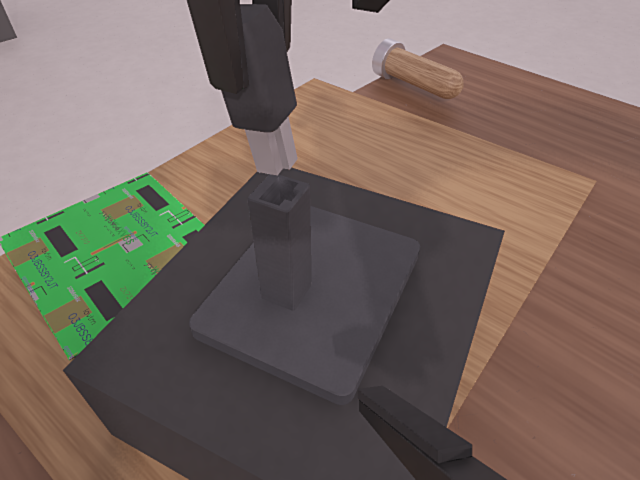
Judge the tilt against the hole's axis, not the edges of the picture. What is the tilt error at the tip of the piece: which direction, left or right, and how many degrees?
Right, 8°
